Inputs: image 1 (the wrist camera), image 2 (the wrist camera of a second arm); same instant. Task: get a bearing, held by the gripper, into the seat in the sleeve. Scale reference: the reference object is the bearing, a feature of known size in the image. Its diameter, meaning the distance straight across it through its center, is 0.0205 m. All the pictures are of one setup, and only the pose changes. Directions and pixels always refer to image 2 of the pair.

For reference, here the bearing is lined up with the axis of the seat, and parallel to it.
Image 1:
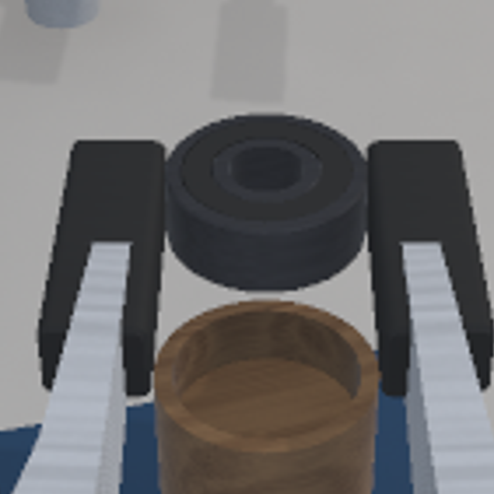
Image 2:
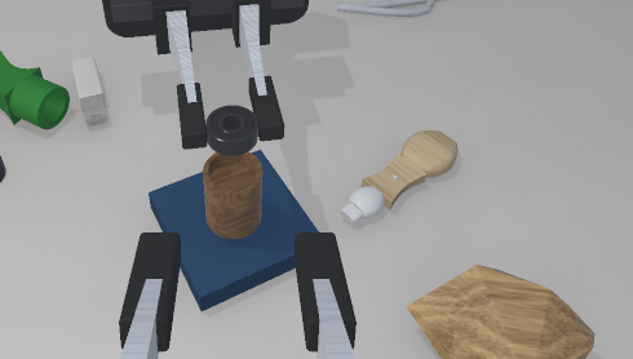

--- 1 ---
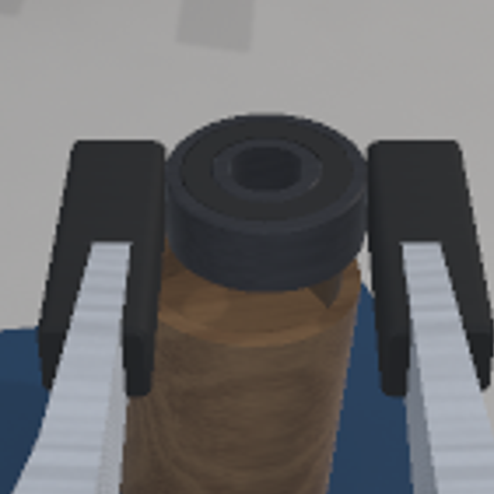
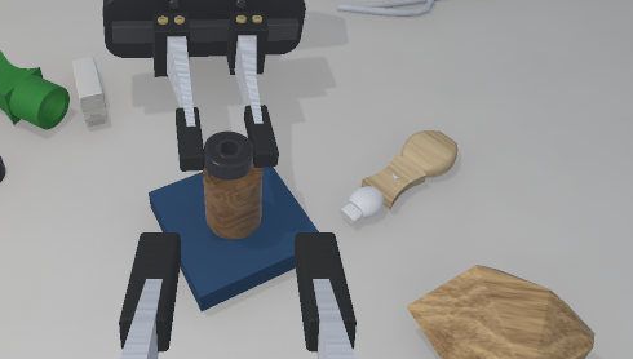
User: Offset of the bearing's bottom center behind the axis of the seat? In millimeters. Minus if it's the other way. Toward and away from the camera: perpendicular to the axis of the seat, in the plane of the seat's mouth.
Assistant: 0.1
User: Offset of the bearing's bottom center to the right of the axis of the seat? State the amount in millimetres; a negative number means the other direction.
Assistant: -2.0
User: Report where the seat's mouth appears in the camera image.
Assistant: (232, 170)
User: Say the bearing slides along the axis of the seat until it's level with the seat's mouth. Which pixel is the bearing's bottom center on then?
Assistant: (228, 170)
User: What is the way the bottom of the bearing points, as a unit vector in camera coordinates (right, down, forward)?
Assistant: [-0.08, 0.78, 0.62]

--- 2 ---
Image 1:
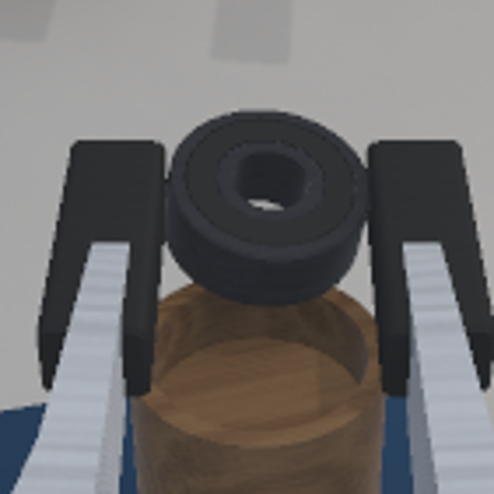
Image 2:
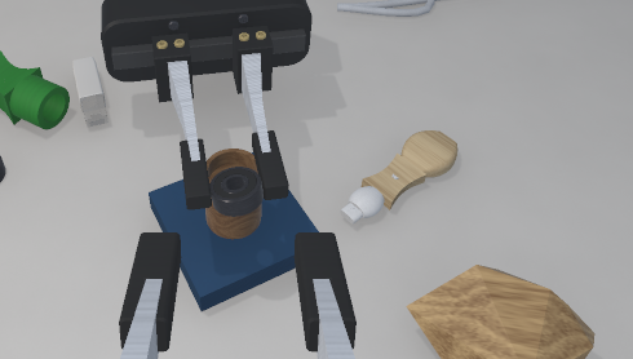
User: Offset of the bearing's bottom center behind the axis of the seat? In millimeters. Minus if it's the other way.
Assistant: -16.3
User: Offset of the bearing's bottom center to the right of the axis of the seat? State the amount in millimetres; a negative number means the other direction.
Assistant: 2.0
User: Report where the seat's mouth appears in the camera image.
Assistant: (232, 170)
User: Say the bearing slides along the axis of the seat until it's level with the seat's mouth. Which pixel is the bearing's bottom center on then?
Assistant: (238, 201)
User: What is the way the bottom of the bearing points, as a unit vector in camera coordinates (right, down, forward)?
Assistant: [0.15, 0.85, 0.51]

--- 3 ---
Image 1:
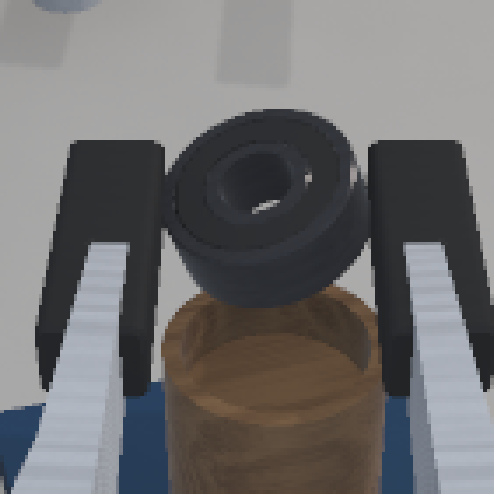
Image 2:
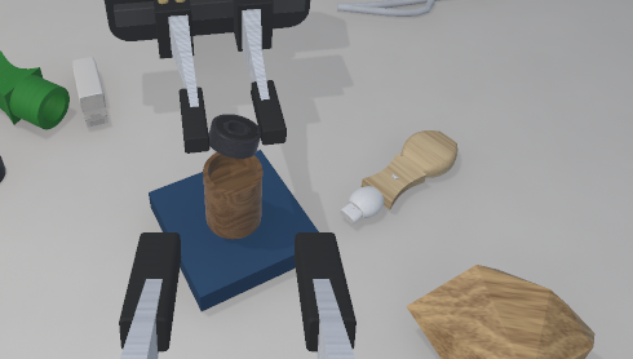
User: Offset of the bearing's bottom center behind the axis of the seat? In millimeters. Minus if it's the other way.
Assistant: -0.1
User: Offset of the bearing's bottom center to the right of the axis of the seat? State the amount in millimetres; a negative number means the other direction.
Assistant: 0.0
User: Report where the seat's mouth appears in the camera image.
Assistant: (232, 170)
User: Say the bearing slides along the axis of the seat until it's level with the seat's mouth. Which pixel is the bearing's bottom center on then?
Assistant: (232, 170)
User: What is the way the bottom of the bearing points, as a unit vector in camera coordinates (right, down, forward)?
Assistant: [-0.23, 0.88, 0.43]

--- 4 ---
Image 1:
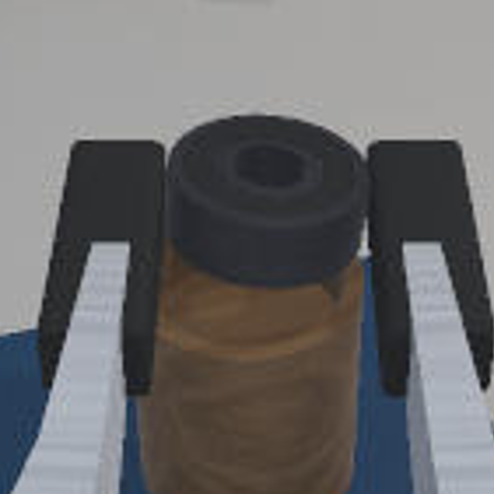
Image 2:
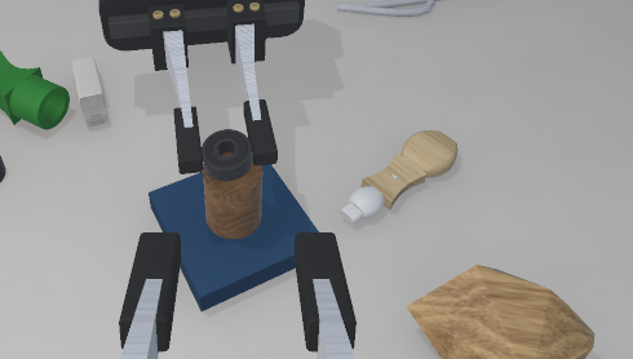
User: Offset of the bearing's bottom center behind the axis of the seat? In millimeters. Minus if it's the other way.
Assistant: -0.1
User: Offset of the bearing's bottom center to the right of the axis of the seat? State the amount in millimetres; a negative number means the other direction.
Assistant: -1.9
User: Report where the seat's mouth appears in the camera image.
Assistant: (232, 170)
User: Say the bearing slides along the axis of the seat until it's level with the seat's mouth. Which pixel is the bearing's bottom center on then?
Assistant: (228, 170)
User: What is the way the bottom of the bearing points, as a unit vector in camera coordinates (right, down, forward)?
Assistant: [0.08, 0.68, 0.73]

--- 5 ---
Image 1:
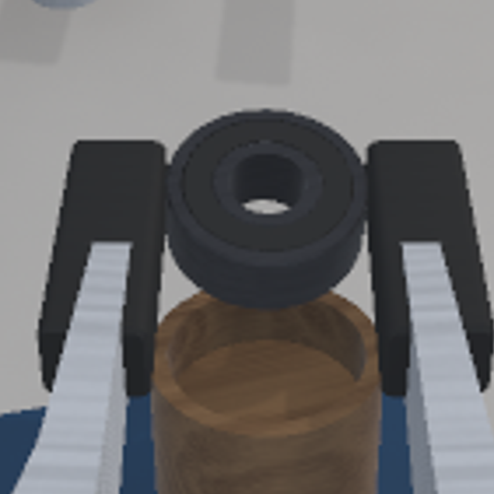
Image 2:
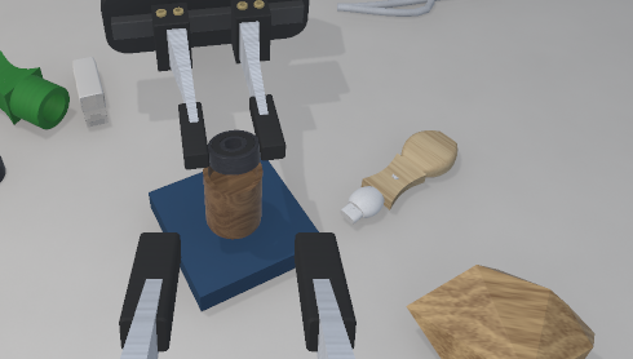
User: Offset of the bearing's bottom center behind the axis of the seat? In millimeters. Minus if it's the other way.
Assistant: -5.3
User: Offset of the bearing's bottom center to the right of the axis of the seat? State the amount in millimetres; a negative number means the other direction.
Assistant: 0.9
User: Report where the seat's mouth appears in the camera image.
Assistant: (232, 170)
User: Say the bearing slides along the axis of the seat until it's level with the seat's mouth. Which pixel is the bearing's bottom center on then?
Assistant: (235, 180)
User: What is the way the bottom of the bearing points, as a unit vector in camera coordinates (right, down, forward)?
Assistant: [0.08, 0.89, 0.45]
